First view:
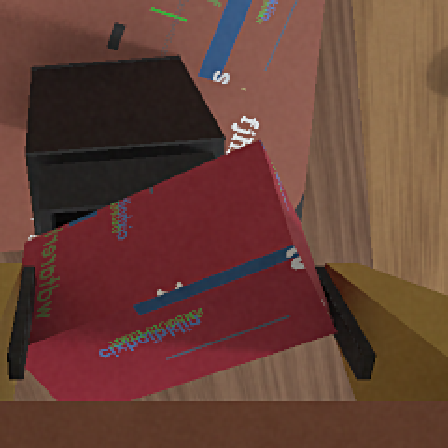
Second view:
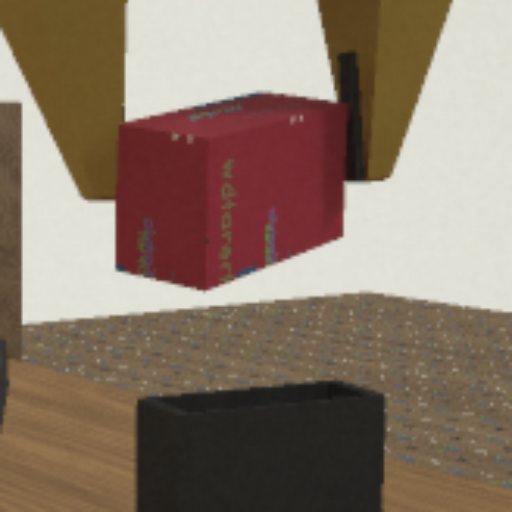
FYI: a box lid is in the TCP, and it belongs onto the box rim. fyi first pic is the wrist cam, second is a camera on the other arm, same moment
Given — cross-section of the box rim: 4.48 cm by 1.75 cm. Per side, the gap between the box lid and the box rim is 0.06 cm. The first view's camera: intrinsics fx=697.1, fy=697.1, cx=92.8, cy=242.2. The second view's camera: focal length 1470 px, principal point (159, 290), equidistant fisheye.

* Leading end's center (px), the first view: (160, 231)
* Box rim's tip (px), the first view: (137, 235)
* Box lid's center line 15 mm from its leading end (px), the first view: (165, 285)
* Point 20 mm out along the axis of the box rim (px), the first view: (147, 282)
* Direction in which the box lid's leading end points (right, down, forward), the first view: [0.01, -0.65, 0.76]
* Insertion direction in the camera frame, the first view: [-0.05, -0.51, 0.86]
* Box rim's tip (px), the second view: (263, 396)
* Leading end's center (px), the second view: (234, 253)
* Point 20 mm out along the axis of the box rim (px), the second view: (264, 291)
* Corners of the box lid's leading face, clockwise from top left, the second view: (115, 271), (258, 221), (342, 237), (205, 292)
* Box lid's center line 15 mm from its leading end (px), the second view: (236, 179)
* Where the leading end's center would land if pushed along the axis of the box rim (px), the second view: (232, 382)
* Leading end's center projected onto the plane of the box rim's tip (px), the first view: (144, 174)
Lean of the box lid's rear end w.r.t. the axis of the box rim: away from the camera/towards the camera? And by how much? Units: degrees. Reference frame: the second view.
10 deg towards
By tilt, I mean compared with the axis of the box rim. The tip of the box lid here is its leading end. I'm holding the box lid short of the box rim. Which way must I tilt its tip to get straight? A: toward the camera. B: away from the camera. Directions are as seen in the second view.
A
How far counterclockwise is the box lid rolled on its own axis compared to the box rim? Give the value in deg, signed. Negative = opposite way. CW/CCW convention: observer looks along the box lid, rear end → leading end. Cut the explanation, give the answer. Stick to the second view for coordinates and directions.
26
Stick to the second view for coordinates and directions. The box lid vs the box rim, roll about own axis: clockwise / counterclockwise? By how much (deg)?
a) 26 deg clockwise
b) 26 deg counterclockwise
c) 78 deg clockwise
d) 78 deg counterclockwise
b
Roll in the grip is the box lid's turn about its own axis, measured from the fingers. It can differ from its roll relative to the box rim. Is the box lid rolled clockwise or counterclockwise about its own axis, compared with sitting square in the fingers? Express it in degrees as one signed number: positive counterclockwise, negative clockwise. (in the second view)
30
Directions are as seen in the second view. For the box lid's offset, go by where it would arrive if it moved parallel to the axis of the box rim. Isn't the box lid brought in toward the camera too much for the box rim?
No
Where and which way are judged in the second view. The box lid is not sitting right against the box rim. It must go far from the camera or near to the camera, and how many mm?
Near to the camera, by 14.6 mm.
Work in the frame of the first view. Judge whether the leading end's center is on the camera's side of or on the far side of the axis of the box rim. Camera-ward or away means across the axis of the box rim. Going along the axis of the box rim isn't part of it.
Camera's side
